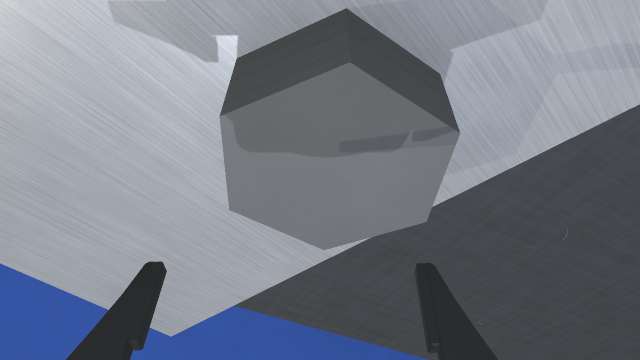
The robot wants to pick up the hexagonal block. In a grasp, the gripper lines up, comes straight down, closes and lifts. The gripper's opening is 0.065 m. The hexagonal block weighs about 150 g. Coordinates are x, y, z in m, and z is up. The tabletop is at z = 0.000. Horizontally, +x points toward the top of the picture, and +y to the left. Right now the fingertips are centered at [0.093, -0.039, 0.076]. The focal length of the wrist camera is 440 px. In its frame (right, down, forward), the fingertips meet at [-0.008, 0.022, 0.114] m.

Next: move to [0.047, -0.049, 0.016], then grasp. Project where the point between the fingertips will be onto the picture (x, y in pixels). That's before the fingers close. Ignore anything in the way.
[327, 212]

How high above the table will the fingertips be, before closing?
0.016 m

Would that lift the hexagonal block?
No
